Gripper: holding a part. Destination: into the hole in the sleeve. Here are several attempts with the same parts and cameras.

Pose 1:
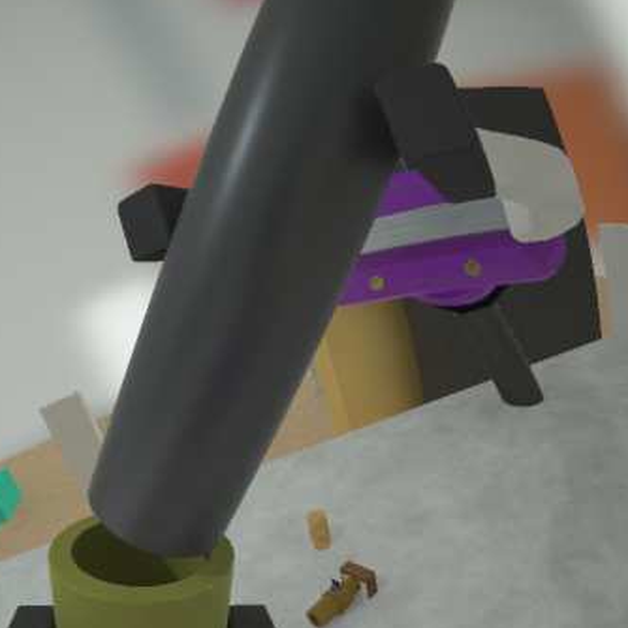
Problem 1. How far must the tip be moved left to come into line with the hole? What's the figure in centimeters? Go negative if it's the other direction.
0.28
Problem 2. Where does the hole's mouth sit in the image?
(141, 547)

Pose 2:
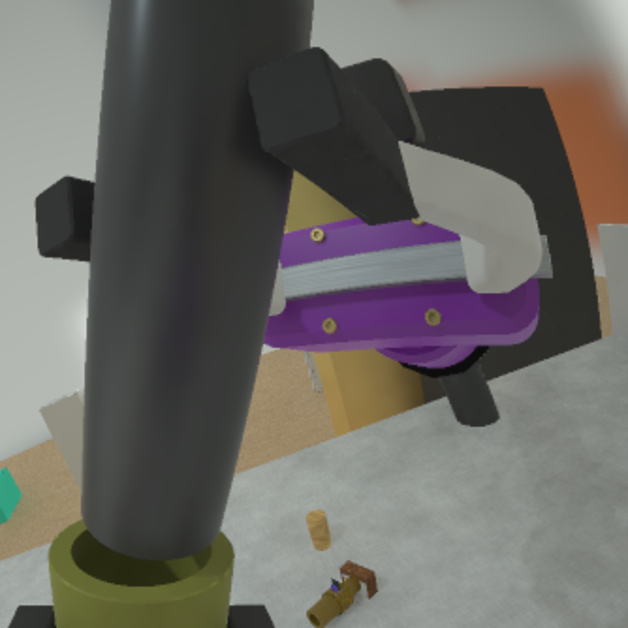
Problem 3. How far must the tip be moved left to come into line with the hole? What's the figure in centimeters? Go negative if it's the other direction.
0.22
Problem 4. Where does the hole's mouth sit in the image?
(141, 547)

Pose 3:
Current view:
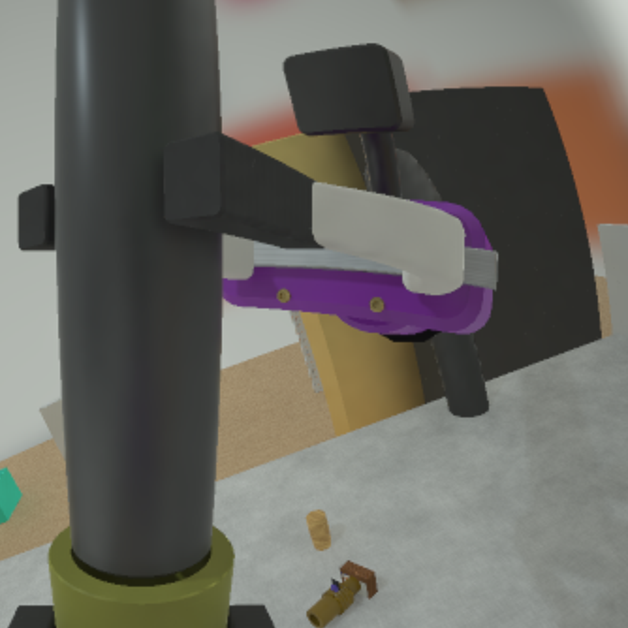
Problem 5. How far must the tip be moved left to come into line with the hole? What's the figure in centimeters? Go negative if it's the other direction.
0.01
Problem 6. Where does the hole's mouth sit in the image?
(141, 547)

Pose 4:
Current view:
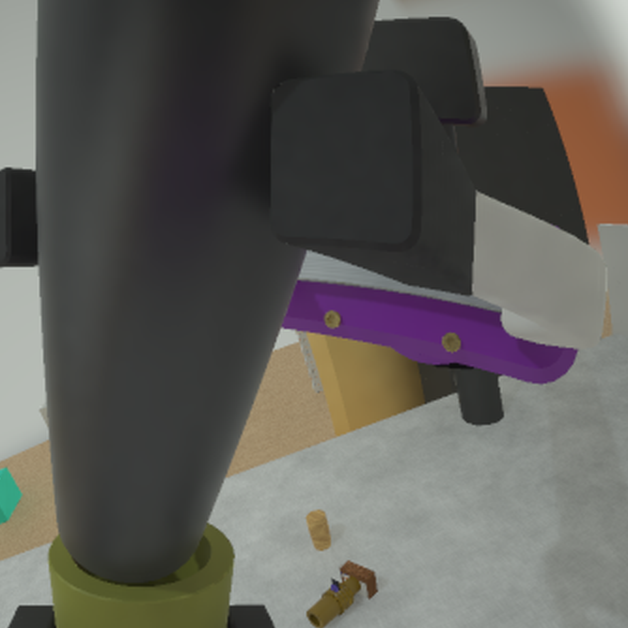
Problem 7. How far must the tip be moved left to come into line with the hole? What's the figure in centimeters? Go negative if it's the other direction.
-0.24
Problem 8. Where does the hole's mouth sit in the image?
(141, 547)

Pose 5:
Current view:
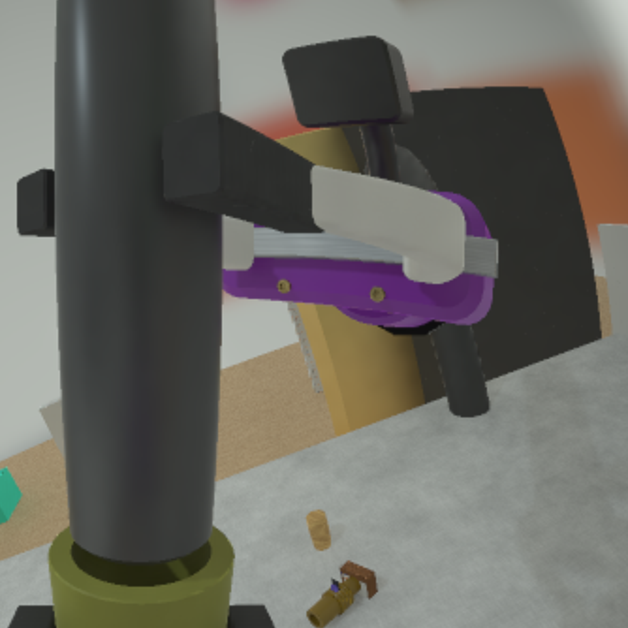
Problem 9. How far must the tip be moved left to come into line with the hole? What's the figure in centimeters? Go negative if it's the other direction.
0.00
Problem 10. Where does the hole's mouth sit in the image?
(141, 547)

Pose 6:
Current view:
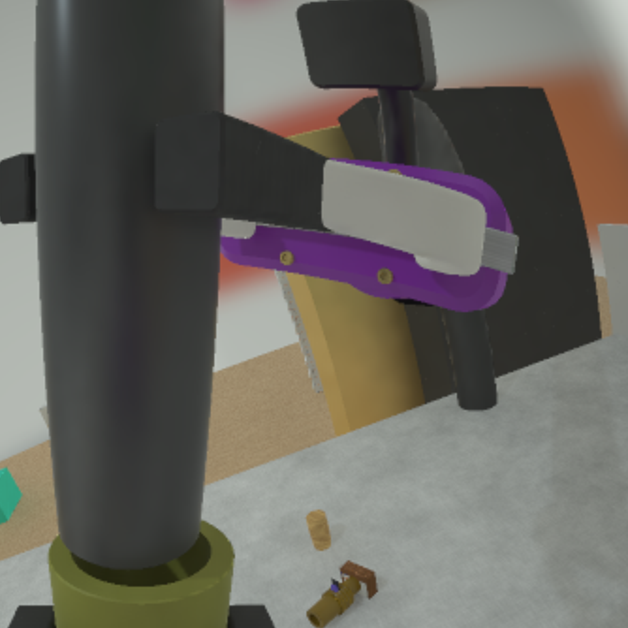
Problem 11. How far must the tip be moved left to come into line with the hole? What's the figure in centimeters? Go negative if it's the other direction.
-0.26
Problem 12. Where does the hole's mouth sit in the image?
(141, 547)

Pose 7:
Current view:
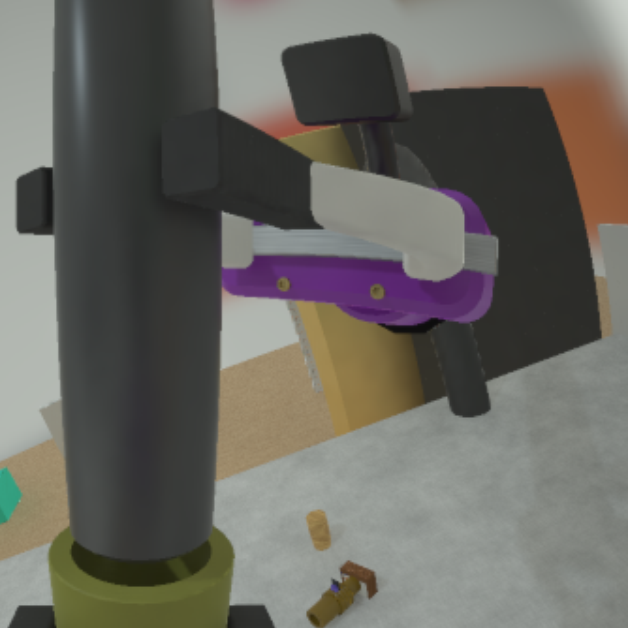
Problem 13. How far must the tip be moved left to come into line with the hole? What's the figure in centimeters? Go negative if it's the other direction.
0.01
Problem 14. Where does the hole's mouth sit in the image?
(141, 547)

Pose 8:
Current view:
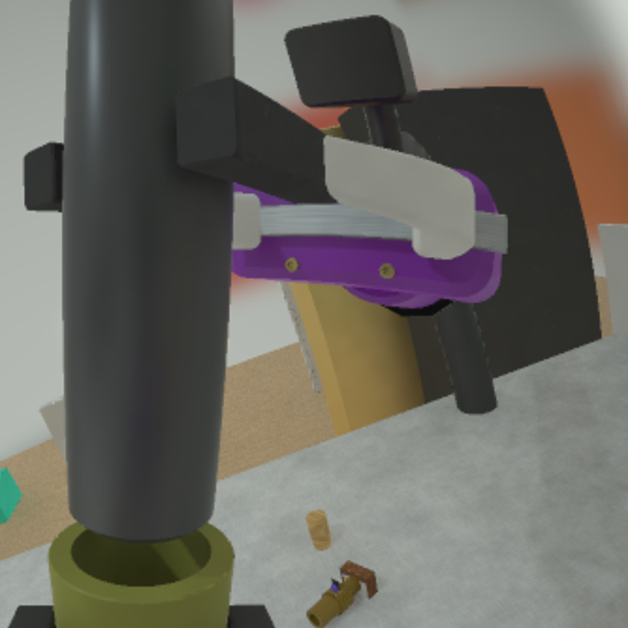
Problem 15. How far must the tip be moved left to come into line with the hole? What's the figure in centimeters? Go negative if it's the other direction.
0.00
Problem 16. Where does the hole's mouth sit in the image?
(141, 547)
